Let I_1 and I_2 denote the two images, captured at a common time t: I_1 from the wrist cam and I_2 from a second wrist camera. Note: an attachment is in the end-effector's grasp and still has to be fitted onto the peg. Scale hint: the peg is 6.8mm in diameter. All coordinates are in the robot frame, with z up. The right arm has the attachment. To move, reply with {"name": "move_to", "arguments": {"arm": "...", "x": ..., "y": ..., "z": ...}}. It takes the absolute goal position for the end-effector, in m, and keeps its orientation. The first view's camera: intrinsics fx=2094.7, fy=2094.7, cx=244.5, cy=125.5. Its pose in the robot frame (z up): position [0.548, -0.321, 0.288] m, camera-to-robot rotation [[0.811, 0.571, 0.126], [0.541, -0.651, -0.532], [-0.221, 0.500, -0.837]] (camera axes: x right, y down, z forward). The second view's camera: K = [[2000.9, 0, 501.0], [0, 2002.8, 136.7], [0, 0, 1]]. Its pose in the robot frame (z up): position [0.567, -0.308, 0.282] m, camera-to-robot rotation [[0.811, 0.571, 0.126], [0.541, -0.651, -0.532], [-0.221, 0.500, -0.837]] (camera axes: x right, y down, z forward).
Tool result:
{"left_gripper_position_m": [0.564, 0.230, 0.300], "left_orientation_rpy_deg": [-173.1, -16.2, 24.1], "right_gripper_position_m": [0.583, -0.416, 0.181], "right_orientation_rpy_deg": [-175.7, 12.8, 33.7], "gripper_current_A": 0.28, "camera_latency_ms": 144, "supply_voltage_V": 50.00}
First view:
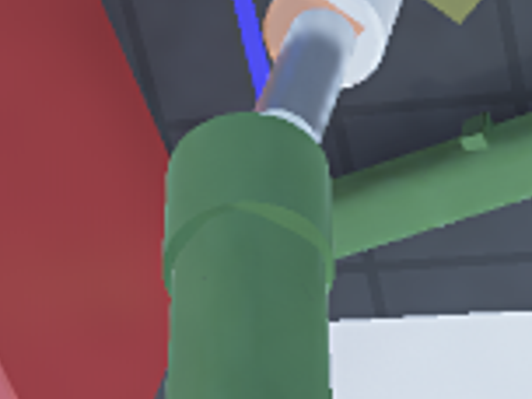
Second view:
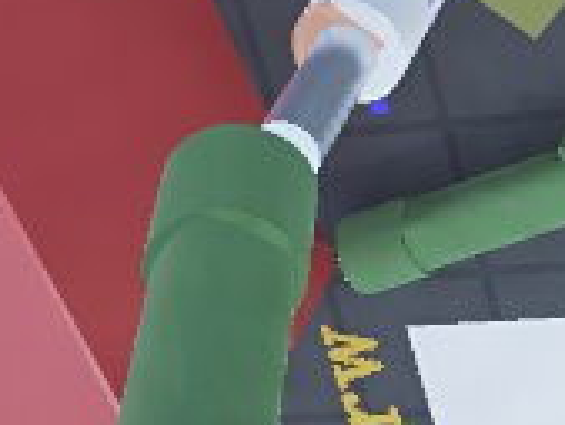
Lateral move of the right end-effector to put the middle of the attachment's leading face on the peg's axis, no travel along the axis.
{"name": "move_to", "arguments": {"arm": "right", "x": 0.585, "y": -0.418, "z": 0.181}}
